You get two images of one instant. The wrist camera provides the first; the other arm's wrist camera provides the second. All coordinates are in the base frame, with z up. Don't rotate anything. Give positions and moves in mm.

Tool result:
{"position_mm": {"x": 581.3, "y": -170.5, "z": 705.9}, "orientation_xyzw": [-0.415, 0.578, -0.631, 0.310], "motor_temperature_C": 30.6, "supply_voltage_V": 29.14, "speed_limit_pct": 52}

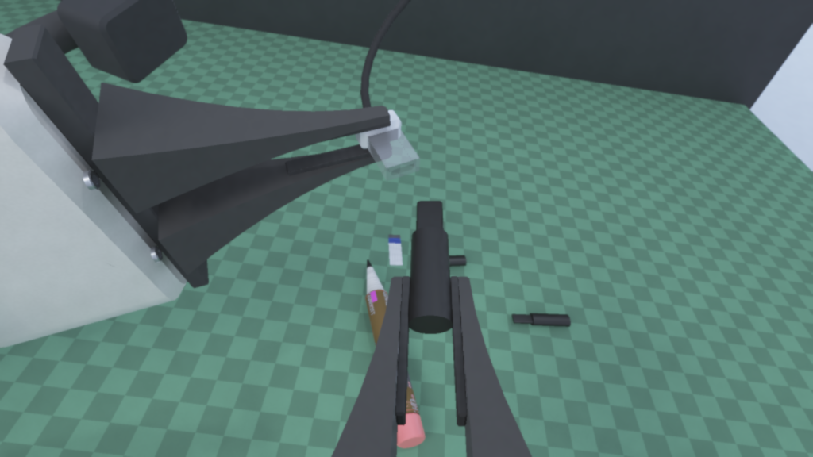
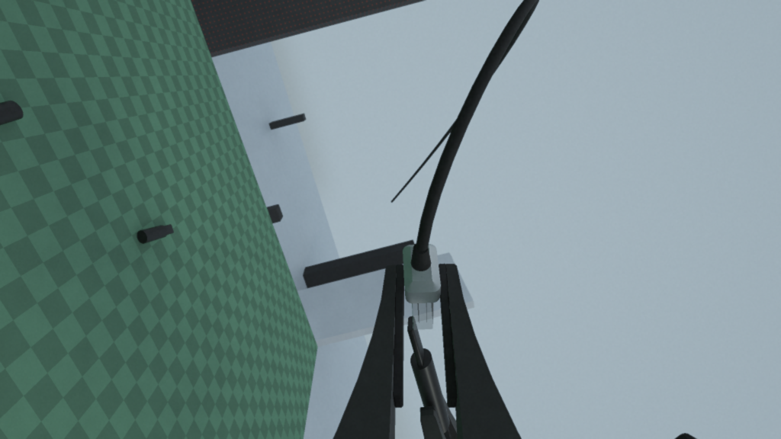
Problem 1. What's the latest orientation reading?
[-0.415, 0.578, -0.631, 0.310]
